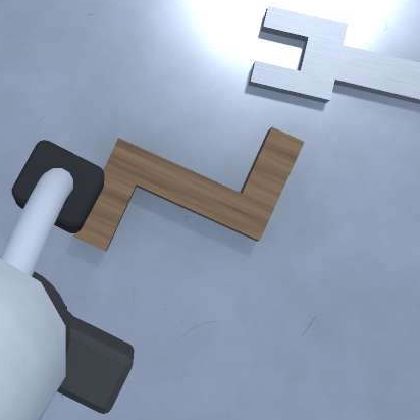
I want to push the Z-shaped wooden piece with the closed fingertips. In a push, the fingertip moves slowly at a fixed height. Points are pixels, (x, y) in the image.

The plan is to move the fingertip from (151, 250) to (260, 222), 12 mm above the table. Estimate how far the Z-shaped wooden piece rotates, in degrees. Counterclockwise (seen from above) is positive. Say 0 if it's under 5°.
11
